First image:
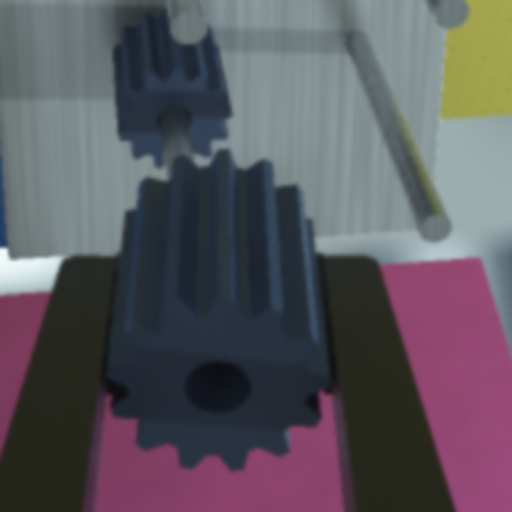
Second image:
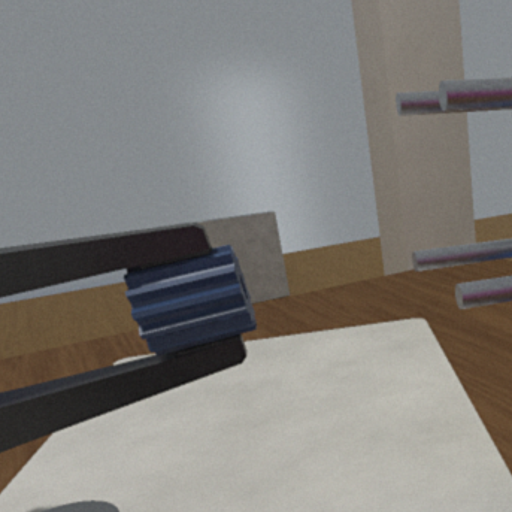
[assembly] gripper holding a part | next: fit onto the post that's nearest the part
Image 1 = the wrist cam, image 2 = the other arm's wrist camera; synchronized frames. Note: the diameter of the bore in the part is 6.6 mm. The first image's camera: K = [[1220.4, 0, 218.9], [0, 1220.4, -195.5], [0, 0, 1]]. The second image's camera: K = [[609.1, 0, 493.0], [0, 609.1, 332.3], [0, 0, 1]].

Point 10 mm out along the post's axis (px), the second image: (378, 266)
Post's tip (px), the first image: (189, 28)

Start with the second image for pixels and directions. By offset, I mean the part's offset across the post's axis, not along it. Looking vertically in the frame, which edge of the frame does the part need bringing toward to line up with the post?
The top edge

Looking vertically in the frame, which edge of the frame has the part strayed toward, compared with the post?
The bottom edge
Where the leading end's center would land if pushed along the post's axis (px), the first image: (185, 32)
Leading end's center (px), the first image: (218, 228)
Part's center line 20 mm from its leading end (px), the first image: (217, 359)
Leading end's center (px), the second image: (243, 287)
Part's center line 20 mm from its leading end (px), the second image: (159, 308)
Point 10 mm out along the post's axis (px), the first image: (195, 63)

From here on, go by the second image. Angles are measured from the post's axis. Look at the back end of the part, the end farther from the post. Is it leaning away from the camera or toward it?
Away

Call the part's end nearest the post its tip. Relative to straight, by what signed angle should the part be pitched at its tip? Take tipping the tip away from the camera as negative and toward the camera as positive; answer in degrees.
-2°
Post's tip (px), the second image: (414, 261)

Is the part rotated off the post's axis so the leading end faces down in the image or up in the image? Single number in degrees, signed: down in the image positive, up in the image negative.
-6

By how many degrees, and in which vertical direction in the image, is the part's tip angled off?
6° up
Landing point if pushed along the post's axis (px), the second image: (415, 263)
